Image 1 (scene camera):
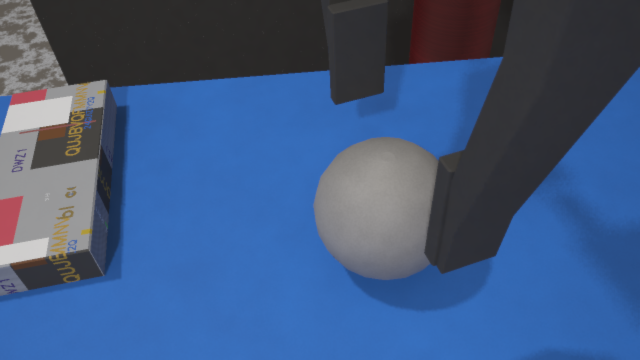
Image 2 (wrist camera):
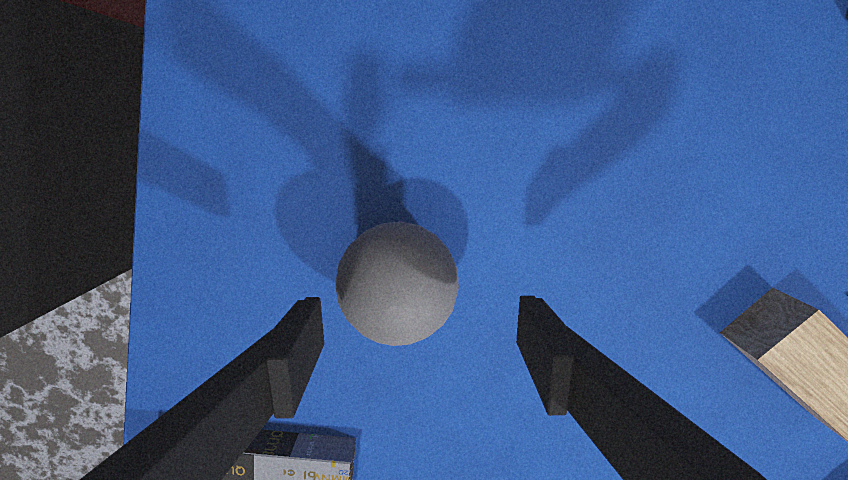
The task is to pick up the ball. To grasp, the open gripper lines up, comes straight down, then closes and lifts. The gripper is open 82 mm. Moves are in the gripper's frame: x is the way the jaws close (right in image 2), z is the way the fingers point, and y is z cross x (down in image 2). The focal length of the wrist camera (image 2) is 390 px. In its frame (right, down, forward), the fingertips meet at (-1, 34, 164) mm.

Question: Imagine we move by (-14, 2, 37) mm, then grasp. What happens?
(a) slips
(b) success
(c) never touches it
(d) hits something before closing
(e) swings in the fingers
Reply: b
